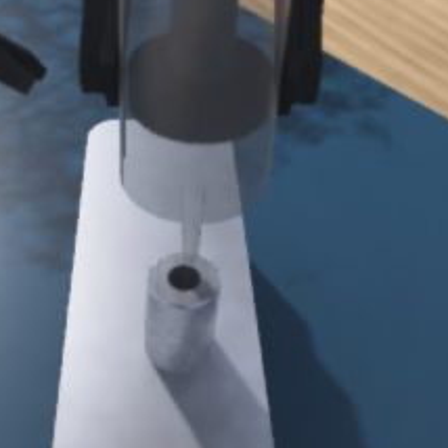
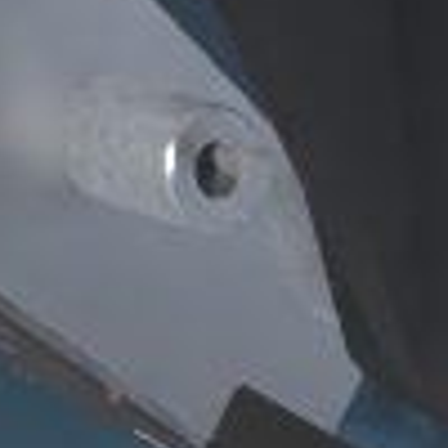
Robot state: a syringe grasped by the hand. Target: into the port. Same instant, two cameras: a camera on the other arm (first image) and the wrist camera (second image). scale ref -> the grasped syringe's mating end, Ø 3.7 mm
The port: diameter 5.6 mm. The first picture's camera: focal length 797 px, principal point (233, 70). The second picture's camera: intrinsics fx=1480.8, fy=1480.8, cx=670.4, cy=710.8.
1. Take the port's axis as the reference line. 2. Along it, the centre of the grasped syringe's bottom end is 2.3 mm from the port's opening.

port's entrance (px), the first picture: (184, 277)
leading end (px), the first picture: (189, 258)
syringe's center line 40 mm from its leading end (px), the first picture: (202, 45)
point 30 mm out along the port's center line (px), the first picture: (195, 127)
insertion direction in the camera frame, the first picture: [-0.09, 0.85, 0.53]
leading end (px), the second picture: (225, 155)
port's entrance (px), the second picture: (218, 170)
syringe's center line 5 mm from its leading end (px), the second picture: (262, 167)
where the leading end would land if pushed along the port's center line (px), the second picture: (208, 151)
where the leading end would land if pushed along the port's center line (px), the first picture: (188, 268)

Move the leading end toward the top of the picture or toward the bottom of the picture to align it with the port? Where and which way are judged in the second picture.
down

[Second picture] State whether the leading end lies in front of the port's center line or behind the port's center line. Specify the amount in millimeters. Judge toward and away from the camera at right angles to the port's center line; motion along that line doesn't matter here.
in front, 1.5 mm

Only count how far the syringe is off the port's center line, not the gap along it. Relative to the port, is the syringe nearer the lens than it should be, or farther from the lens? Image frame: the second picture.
Nearer

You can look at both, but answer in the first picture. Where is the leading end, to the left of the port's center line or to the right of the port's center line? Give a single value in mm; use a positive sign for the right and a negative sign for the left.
0.6

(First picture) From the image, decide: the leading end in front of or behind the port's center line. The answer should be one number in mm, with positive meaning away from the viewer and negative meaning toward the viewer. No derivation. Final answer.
2.1

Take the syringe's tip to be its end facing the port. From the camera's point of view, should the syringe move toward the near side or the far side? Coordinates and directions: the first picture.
Toward the near side.
